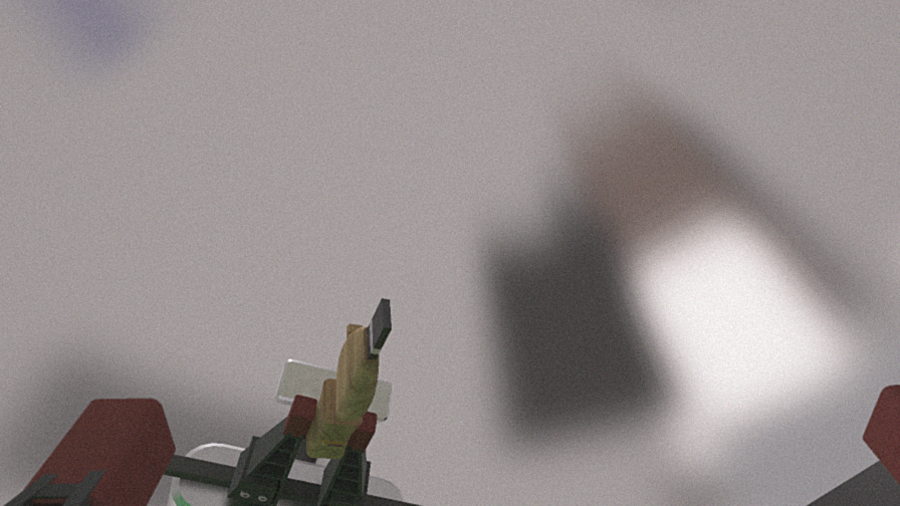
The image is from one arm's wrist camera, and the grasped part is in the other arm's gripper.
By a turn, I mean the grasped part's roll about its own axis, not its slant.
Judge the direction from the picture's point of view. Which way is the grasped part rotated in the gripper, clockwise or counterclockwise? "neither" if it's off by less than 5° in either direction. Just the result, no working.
Counterclockwise
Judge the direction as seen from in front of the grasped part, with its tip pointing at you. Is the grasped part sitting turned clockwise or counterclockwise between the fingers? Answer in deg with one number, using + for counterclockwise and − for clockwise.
9
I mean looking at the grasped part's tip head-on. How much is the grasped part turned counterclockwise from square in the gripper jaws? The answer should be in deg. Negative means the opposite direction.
9
